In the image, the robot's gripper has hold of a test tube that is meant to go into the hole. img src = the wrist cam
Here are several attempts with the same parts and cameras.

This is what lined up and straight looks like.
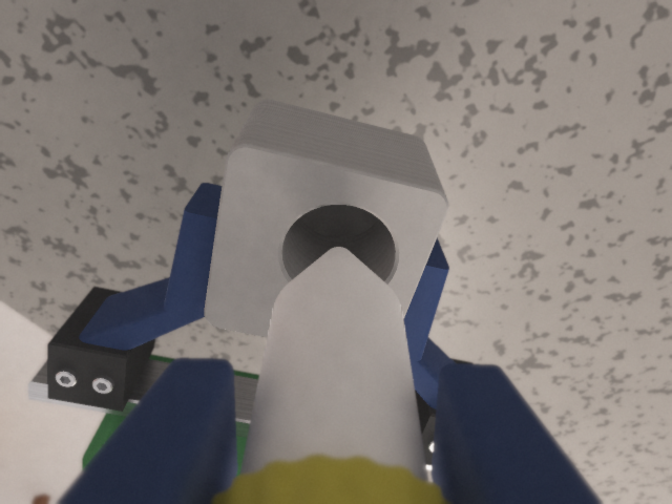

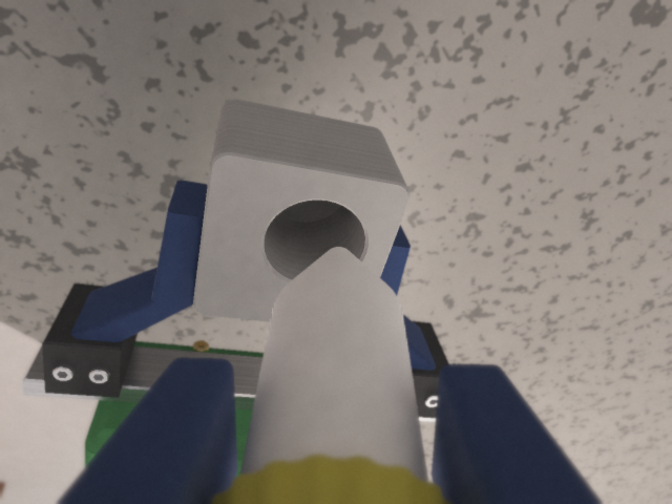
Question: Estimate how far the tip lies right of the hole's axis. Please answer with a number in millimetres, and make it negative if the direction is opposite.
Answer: 4.2
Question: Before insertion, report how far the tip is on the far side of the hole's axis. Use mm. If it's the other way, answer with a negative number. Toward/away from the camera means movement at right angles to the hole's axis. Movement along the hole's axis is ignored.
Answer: -4.5
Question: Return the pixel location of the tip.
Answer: (338, 258)

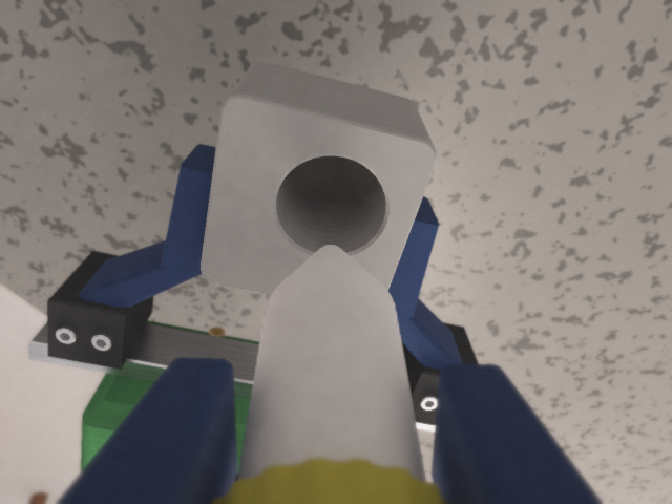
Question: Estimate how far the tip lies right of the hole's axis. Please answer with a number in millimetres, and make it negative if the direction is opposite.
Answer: 0.2
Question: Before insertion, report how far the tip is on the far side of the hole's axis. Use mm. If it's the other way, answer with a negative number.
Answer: 5.9
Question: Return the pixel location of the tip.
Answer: (330, 256)

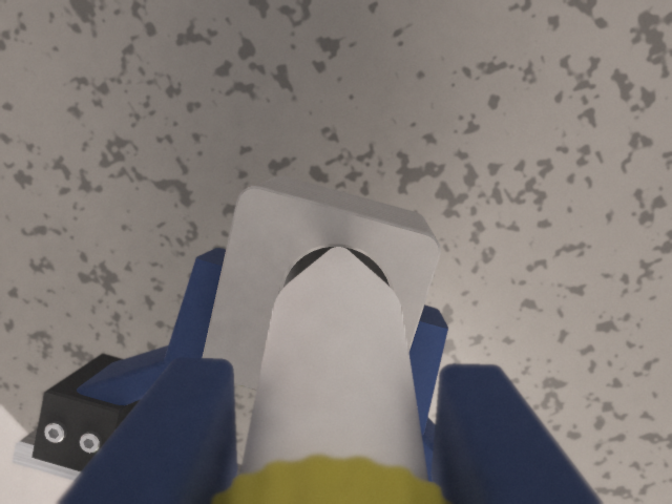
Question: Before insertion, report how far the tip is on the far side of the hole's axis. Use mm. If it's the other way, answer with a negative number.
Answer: -8.8
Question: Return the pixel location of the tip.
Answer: (338, 258)

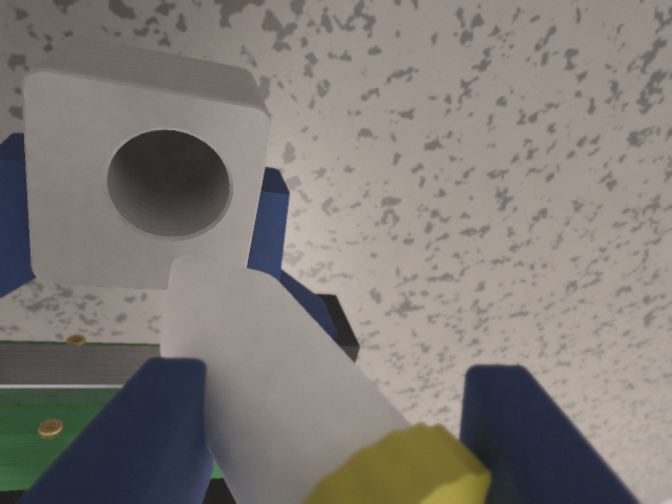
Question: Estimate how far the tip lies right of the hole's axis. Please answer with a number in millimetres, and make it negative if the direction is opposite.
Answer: 3.1
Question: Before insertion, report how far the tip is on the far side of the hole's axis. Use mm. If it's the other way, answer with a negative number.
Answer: 9.4
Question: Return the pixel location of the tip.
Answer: (185, 267)
